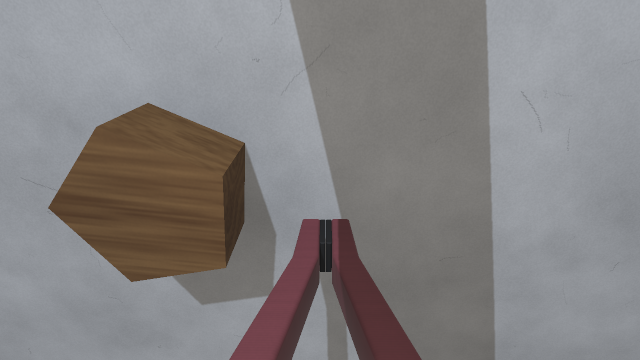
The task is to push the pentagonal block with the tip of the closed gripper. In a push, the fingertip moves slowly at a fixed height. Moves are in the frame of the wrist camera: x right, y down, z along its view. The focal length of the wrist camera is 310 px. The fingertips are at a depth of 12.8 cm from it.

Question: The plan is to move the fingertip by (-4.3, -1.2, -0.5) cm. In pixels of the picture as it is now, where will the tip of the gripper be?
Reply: (216, 205)

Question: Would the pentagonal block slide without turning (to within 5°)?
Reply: Yes

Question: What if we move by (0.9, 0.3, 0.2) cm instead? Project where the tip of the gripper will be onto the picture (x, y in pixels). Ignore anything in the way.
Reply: (346, 240)

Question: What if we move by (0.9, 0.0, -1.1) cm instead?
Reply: (349, 238)

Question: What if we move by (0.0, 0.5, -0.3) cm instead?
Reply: (325, 247)
